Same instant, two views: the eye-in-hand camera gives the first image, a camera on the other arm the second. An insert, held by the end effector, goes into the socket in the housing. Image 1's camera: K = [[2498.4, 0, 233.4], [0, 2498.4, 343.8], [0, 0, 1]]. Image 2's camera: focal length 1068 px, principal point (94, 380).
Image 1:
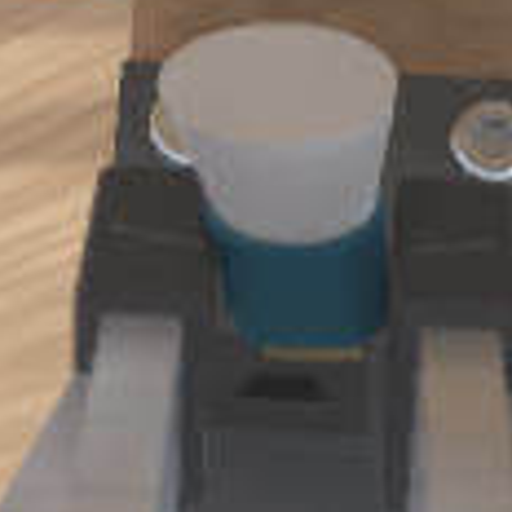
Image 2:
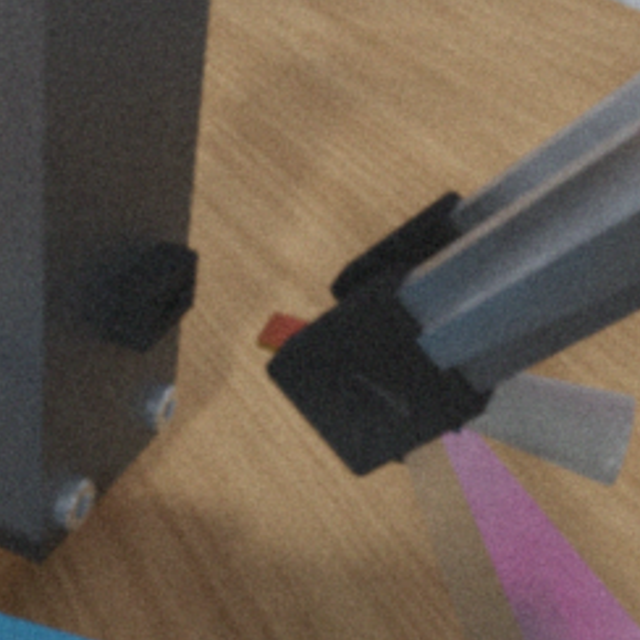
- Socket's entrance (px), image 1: (282, 386)
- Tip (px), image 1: (315, 348)
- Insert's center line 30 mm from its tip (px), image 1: (283, 126)
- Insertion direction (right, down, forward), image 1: [0.01, 0.34, 0.94]
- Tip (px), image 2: (263, 331)
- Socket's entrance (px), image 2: (174, 302)
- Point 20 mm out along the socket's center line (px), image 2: (352, 357)
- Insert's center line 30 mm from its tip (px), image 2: (569, 424)
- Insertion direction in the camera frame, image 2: [-0.86, -0.31, 0.40]
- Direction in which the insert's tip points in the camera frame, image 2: [-0.90, -0.30, 0.32]
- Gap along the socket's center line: 11.1 mm
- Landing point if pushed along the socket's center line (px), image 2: (166, 300)
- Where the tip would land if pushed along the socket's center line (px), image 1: (312, 404)

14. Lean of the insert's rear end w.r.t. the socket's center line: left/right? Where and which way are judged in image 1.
Left

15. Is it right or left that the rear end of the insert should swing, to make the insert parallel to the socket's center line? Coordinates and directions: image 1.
Right

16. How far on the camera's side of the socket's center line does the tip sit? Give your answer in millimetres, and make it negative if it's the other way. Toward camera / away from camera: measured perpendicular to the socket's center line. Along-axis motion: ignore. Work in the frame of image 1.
1.2

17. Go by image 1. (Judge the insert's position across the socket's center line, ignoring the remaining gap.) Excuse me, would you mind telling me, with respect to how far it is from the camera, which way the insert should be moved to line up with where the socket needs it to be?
Farther from the camera

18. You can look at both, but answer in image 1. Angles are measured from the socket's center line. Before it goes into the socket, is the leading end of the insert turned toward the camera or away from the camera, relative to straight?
toward

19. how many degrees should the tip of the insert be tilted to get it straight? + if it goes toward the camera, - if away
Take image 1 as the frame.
-2°

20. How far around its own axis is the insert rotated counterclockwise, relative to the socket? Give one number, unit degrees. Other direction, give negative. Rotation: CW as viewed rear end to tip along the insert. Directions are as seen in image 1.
1
